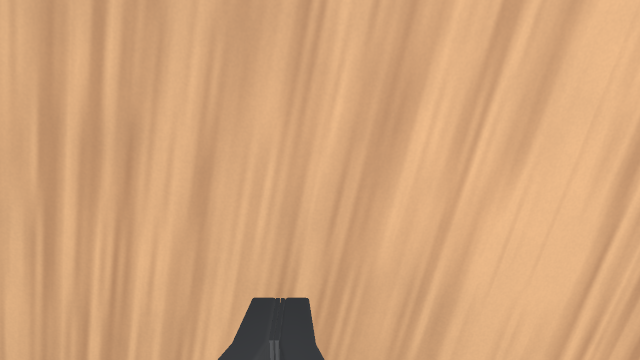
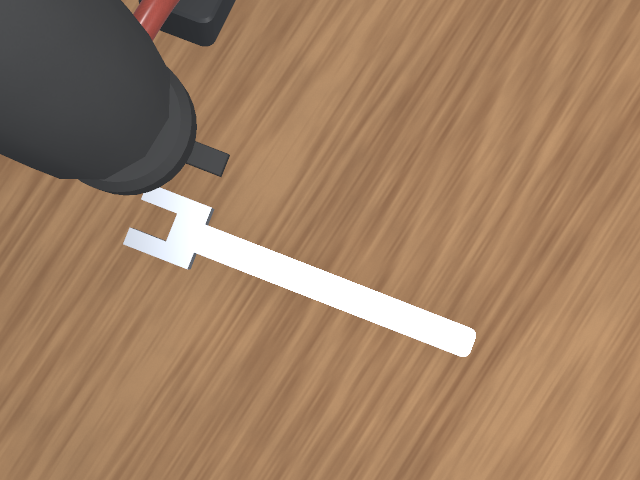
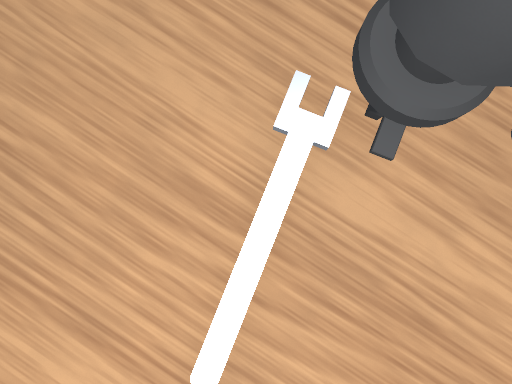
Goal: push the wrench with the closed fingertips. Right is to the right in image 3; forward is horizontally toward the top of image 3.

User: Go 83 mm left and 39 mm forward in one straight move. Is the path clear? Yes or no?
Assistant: No
